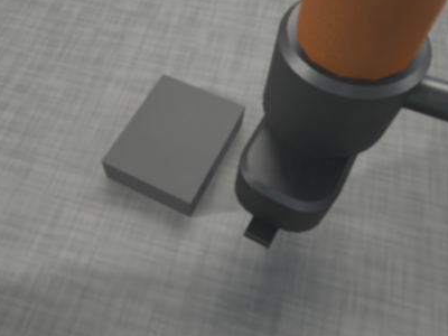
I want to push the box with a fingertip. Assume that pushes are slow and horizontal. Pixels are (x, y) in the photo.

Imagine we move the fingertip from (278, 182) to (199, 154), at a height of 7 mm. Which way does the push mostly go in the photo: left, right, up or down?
left

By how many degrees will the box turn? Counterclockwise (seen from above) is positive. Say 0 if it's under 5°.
0
